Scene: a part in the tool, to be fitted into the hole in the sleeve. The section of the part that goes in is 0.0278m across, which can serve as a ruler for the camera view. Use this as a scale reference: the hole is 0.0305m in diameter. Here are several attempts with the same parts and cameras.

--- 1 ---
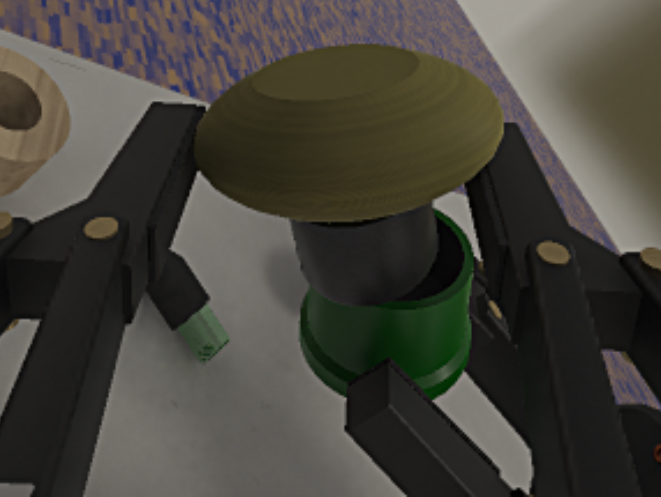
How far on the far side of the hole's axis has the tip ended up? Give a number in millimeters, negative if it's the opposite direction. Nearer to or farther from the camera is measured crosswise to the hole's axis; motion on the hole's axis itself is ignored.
-8.7

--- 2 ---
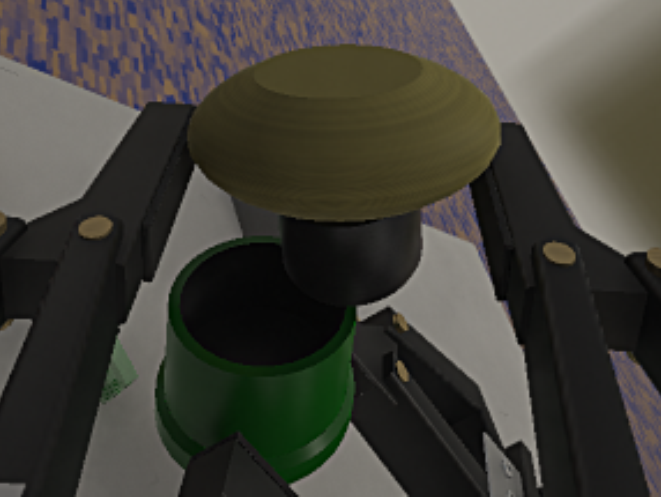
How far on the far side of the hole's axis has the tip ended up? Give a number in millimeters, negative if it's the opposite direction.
11.7

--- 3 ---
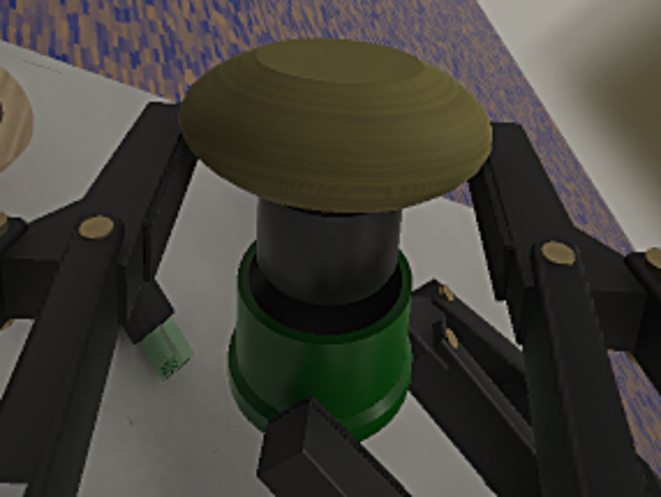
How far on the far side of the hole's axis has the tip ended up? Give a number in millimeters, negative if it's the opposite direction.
0.0

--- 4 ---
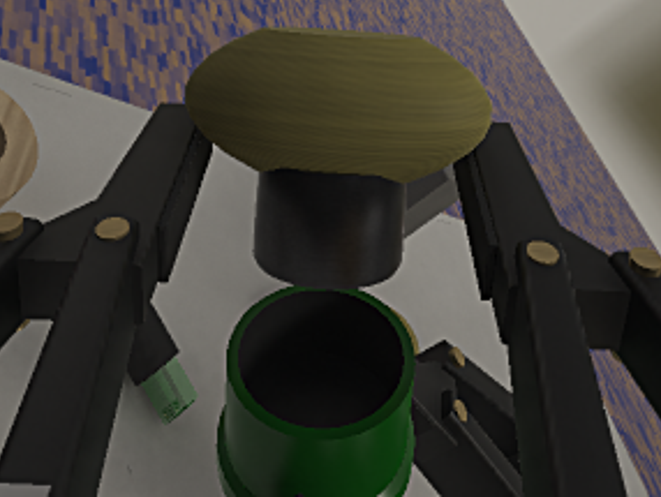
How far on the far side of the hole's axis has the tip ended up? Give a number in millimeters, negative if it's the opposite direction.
6.1

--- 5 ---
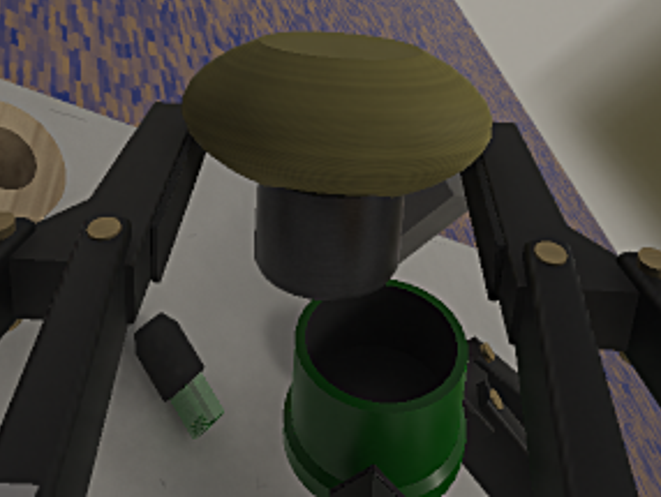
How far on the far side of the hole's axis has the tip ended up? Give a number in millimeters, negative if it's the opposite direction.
-2.3

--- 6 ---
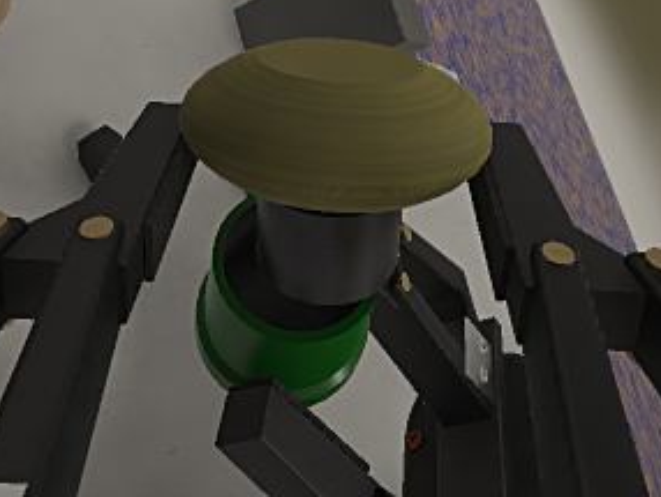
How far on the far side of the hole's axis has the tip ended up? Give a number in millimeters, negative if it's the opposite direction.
-1.3

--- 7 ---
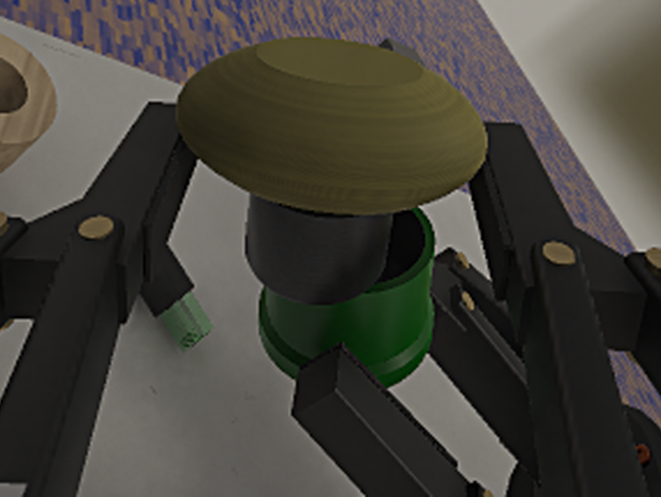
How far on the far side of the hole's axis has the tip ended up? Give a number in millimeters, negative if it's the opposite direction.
-8.3

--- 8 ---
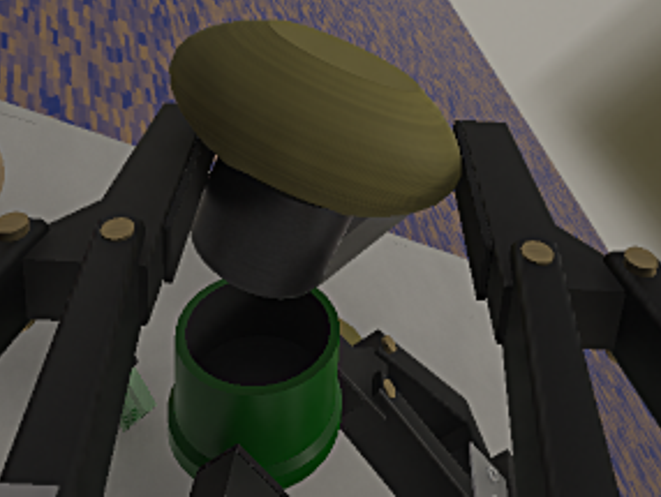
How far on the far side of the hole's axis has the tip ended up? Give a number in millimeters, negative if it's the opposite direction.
-9.1
